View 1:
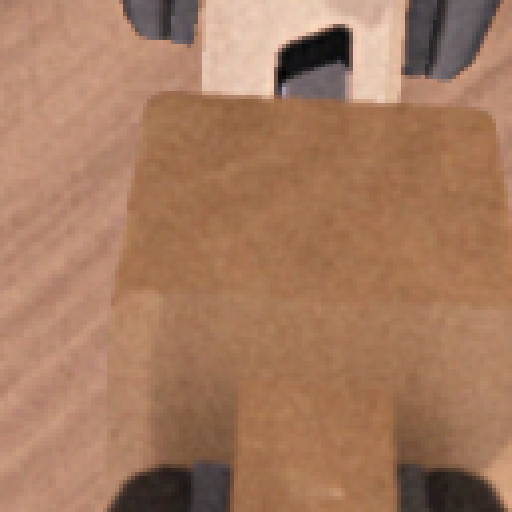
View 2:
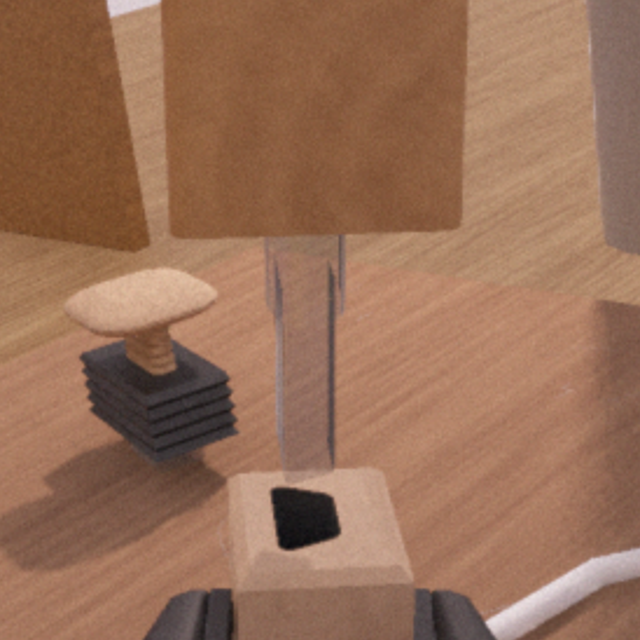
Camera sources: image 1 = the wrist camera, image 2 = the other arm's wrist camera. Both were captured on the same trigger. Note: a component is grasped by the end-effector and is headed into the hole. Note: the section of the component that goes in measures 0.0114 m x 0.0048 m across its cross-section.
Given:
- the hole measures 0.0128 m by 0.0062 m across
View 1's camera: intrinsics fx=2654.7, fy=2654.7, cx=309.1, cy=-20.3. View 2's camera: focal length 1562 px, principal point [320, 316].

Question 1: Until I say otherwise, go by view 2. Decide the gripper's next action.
It's lined up and straight, so push it straight in.
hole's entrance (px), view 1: [311, 97]
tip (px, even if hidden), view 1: [311, 126]
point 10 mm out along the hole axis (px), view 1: [311, 147]
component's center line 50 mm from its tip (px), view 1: [308, 456]
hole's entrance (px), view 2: [305, 516]
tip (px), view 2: [305, 456]
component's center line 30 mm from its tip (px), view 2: [303, 145]
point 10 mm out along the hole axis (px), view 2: [305, 421]
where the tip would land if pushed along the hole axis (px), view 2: [305, 517]
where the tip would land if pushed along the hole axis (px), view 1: [312, 94]
